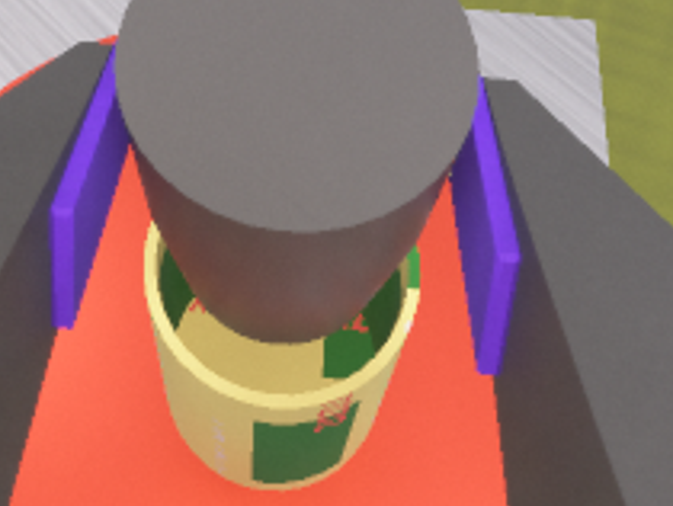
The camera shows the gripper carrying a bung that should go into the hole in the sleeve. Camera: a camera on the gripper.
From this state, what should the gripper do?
It's lined up and straight, so slide it straight in.
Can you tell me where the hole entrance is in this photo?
(281,260)
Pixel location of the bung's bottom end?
(282,239)
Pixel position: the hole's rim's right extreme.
(408,274)
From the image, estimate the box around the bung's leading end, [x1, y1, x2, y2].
[179, 144, 384, 345]
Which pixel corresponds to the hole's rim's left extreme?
(156,247)
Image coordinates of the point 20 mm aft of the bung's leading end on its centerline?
(287,170)
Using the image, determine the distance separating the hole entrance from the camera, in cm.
15.2 cm
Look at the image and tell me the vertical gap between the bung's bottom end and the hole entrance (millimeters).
8
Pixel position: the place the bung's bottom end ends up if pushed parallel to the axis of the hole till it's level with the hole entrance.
(280,261)
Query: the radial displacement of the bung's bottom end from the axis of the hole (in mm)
0
